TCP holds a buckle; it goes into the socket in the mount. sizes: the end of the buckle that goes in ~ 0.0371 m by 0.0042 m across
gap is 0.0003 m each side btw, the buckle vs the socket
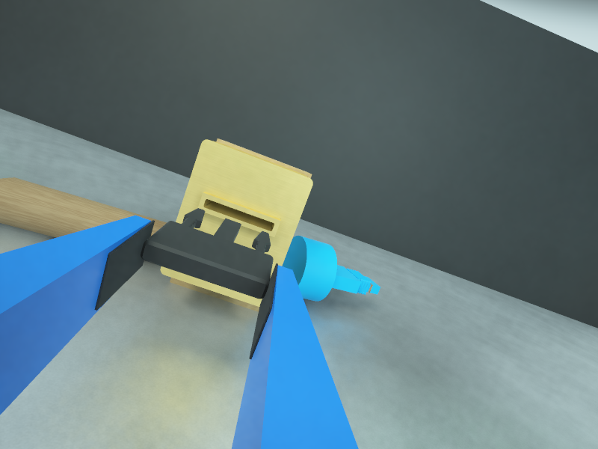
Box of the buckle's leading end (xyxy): [194, 207, 269, 241]
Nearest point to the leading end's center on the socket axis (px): (231, 224)
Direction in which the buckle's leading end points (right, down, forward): [0.00, -0.29, 0.96]

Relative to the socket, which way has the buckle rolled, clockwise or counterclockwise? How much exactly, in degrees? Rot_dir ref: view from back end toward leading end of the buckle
0°

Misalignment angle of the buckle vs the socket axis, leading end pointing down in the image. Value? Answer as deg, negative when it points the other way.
-7

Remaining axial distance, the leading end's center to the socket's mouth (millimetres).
Unclear when looking along the axis: about 21 to 42 mm. A side view would settle it.
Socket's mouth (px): (239, 215)
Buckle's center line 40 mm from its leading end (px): (211, 259)
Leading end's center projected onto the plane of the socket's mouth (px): (239, 215)

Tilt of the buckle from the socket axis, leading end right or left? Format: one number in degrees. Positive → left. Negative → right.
-3
